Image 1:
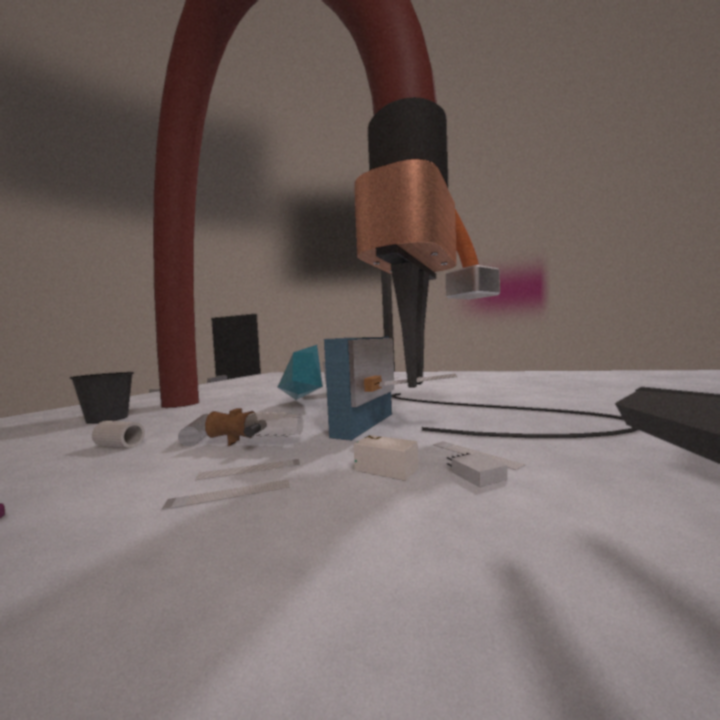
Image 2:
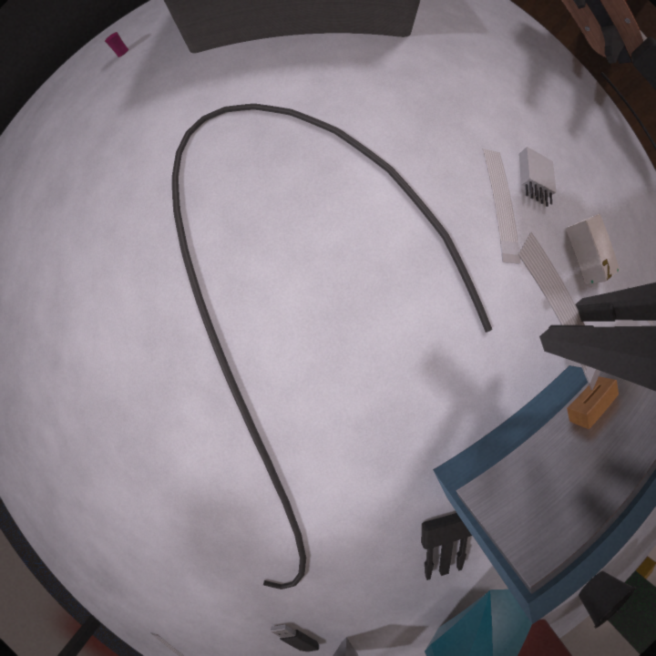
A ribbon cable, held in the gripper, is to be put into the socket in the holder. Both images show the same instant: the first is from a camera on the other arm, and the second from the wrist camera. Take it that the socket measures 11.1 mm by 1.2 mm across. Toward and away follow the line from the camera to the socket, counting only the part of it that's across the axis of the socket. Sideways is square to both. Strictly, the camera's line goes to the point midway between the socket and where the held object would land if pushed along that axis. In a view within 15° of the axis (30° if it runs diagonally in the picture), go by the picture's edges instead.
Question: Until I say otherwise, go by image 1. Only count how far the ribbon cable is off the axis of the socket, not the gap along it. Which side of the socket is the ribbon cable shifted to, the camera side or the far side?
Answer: The camera side, 4.1 mm.
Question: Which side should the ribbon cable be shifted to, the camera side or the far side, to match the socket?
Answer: The far side, 4.1 mm.
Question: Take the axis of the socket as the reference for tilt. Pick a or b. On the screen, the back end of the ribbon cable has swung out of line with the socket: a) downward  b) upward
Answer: b
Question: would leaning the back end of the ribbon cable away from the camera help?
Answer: no
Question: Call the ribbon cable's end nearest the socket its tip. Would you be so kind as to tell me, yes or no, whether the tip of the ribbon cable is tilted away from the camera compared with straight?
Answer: No
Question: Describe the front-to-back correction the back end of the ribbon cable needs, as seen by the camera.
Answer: Leaning toward the camera
